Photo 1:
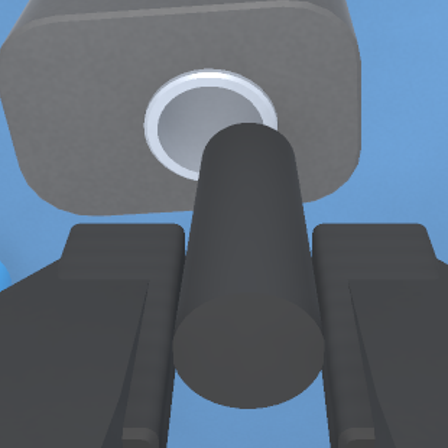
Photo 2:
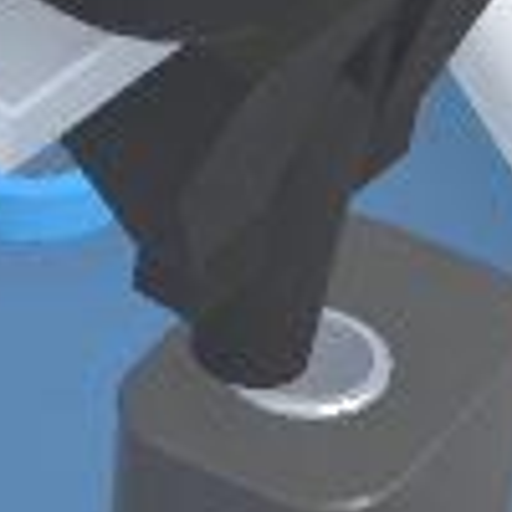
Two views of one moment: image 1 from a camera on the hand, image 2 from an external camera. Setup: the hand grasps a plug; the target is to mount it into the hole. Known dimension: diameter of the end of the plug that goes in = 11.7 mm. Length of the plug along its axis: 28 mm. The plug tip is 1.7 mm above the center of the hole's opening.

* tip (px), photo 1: (248, 163)
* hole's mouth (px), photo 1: (210, 131)
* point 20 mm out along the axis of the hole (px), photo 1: (201, 260)
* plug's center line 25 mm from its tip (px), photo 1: (248, 326)
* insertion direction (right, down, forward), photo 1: [0.00, -0.47, 0.88]
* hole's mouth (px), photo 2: (306, 355)
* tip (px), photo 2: (250, 348)
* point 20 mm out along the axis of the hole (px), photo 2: (325, 173)
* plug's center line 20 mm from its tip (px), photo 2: (285, 174)
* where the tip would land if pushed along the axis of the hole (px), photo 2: (248, 363)
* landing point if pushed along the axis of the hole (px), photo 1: (248, 155)
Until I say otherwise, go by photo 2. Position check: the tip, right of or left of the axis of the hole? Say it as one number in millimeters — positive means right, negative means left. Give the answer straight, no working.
-5
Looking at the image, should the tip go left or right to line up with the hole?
right
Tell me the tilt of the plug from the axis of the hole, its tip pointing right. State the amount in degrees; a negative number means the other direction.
-5
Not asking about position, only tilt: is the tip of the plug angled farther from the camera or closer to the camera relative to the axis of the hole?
farther
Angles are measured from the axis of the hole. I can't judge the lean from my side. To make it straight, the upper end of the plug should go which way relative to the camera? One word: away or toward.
away
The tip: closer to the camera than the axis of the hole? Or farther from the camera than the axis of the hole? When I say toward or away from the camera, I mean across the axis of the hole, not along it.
closer
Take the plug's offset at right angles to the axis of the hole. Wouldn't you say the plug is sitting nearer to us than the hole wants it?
Yes
